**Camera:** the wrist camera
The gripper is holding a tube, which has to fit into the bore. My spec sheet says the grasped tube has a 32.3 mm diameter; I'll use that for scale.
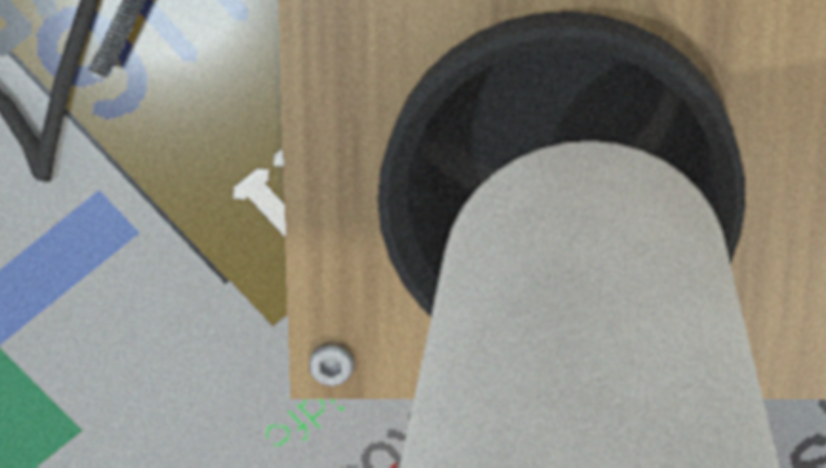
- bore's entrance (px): (564, 203)
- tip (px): (587, 274)
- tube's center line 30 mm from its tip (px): (589, 427)
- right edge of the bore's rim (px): (719, 202)
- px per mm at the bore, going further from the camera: 7.8
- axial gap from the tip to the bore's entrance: 8.4 mm
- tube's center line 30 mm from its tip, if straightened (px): (588, 427)
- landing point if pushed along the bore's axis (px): (586, 241)
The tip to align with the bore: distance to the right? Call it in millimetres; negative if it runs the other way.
-2.7
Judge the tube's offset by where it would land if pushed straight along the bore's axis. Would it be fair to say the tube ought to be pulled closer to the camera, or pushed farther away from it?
pulled
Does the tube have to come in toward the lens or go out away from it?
in
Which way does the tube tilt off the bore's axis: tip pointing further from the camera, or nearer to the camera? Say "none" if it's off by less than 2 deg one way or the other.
none
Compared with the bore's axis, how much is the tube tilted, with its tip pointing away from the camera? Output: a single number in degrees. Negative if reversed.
0
